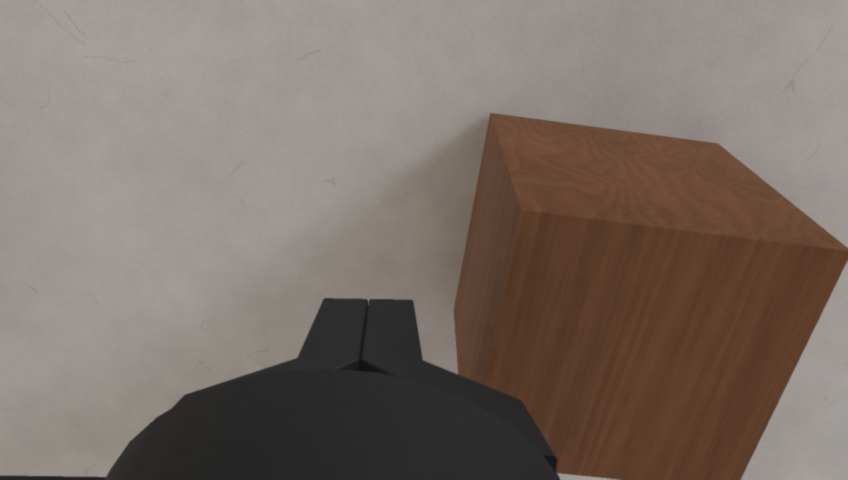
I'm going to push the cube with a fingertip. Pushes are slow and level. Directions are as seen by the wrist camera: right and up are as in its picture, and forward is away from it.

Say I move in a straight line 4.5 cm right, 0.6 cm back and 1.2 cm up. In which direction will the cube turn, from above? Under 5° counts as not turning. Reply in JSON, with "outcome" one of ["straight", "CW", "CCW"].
{"outcome": "CW"}

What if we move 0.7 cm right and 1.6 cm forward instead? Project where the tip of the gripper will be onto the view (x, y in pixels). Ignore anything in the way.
(403, 324)

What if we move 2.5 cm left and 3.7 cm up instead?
(248, 158)

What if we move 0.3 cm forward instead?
(370, 333)

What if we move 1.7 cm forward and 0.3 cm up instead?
(375, 310)

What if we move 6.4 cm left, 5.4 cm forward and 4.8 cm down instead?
(165, 473)

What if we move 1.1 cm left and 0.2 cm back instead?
(315, 336)
